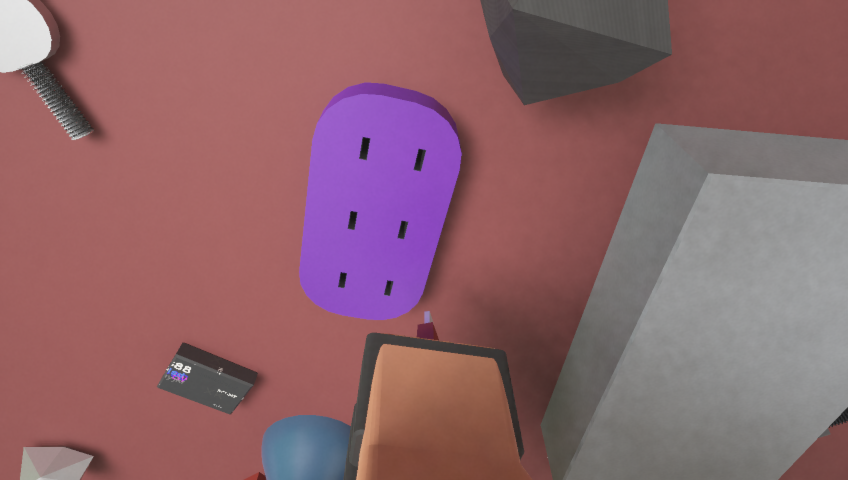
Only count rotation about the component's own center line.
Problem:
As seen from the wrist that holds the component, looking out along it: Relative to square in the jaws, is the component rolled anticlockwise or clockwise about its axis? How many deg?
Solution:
Anticlockwise, 25°
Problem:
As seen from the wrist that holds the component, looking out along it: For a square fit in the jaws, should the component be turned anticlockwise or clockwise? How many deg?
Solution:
Clockwise, 25°
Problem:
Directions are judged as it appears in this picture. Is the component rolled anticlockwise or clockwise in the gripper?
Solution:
Anticlockwise
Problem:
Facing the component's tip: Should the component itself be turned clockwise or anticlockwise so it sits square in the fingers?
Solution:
Anticlockwise
